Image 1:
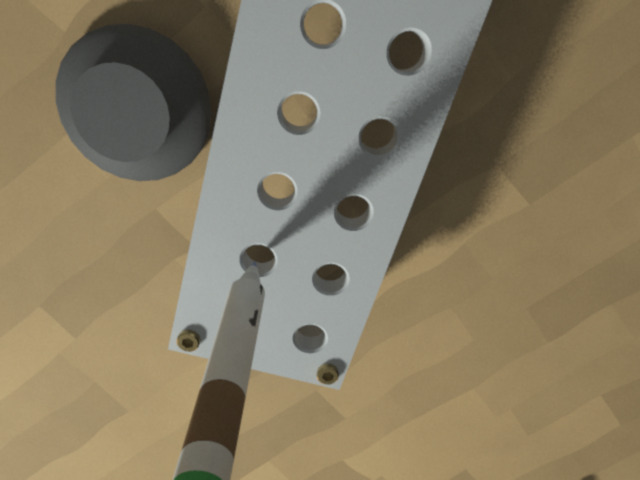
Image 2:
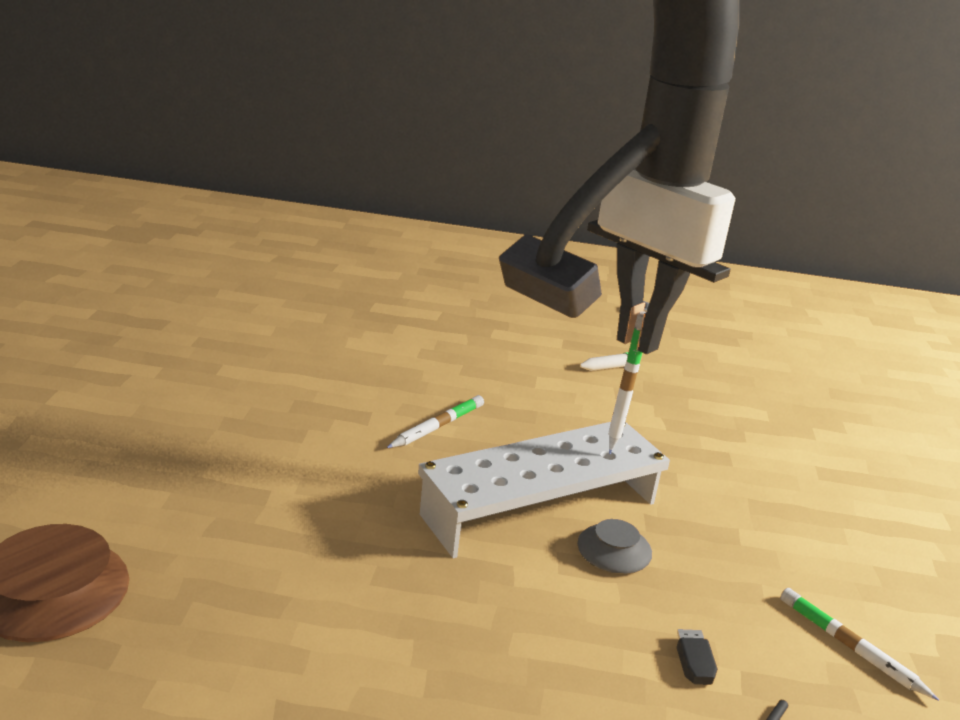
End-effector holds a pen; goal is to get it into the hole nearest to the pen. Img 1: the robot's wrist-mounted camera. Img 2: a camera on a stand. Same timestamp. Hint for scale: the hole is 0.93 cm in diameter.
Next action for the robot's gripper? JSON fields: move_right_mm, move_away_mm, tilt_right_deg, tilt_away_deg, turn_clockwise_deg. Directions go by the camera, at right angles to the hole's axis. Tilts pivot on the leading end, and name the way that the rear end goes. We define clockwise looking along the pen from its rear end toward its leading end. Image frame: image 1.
{"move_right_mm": 0.9, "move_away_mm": 0.0, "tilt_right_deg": -1, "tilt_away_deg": -4, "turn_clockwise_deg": 0}
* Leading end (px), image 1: (254, 263)
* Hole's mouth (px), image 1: (258, 260)
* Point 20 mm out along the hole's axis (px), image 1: (249, 297)
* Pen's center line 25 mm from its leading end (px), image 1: (241, 318)
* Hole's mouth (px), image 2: (608, 455)
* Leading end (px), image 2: (609, 453)
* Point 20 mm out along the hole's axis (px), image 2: (613, 430)
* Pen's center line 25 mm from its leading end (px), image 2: (618, 421)
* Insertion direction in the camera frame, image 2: [-0.10, 0.88, 0.47]
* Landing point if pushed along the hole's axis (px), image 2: (609, 456)
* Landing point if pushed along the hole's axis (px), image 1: (255, 259)
